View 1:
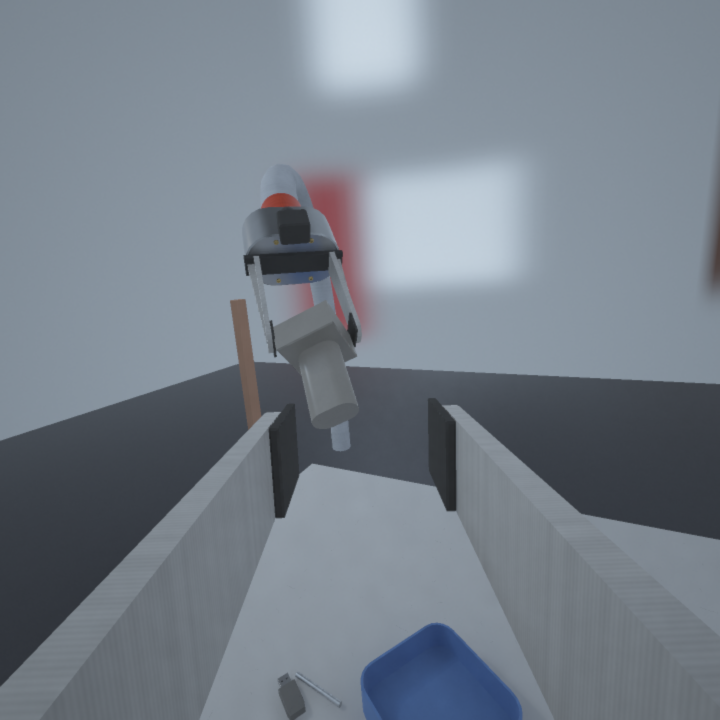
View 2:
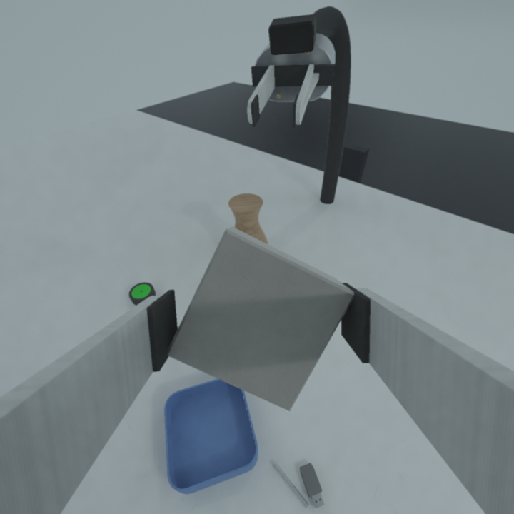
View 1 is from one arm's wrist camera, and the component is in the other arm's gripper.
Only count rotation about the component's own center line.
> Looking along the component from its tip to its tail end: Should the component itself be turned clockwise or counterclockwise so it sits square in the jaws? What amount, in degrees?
29 degrees clockwise
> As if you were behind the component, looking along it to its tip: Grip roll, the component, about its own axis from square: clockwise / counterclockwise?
clockwise
